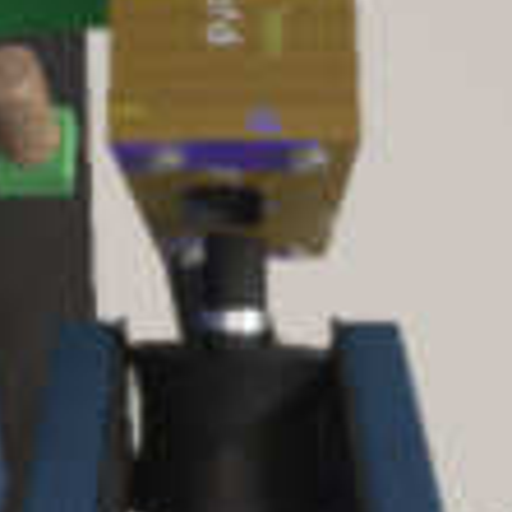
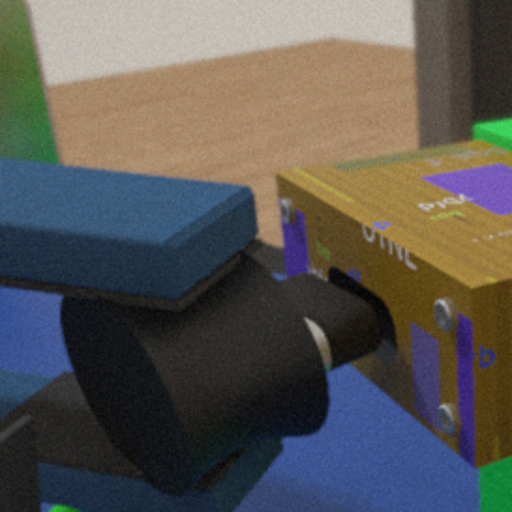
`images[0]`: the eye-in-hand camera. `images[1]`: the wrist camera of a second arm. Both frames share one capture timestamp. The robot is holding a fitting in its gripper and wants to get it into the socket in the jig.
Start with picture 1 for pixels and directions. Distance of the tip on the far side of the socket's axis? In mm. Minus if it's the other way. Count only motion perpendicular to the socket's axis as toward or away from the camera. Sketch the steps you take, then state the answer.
Picture 1: tip at (235, 236), socket at (221, 209)
Picture 2: tip at (340, 310), socket at (360, 314)
Let g be the gap along the axis, d the offset away from picture 1's camera, and s the offset to the right in picture 1
s ≈ 1.8 mm
In picture 1 it looks 3.5 mm out along the axis: 0.97 g + 0.24 d = 3.5
In picture 2 it looks 2.7 mm out along the axis: 0.92 g - 0.34 d - 0.17 s = 2.7
Solving: g = 3.5 mm, d = 0.6 mm
=> 0.6
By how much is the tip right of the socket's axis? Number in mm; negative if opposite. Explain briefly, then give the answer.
Tip at (235, 236), socket at (221, 209)
Gap along the axis ≈ 3.5 mm
Pushed straight in, it lands at (235, 210)
Its miss has a component of 13.6 px right
Scale that way ≈ 7.61 px/mm
Offset = 13.6 / 7.61 = 1.8 mm
=> 1.8
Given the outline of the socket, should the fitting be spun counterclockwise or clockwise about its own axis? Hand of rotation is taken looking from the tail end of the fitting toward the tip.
Counterclockwise
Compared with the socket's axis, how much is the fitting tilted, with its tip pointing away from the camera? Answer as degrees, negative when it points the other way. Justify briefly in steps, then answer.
If it were straight, the fitting would be seen about 78° from end-on
It's seen about 88° from end-on
Its tail end leans 88 - 78 = 10° farther from the camera, so its tip points closer to the camera
=> -10
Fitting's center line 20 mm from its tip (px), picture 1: (229, 389)
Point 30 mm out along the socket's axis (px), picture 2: (167, 361)
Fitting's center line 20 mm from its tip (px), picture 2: (224, 354)
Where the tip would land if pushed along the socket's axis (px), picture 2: (361, 305)
